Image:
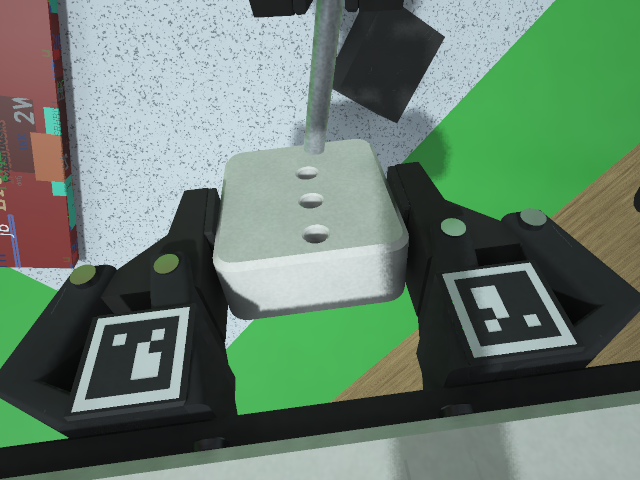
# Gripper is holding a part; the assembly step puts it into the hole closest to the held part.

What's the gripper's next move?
Tilt the part's tail end 10° to the left and 2° away from the viewer, pivoting on its leading end. Shift the part 2 mm to the left. Then push it straight in.
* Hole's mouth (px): (311, 200)
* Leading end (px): (313, 149)
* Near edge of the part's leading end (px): (314, 154)
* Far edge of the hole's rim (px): (310, 194)
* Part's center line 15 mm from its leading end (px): (321, 74)
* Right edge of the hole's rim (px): (322, 199)
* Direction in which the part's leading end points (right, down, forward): [-0.11, 0.72, 0.68]
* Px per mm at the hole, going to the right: 4.5
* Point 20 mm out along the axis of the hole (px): (301, 114)
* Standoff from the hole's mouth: 12 mm
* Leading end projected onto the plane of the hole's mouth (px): (318, 198)
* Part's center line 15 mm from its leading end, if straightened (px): (306, 73)
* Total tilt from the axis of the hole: 11°
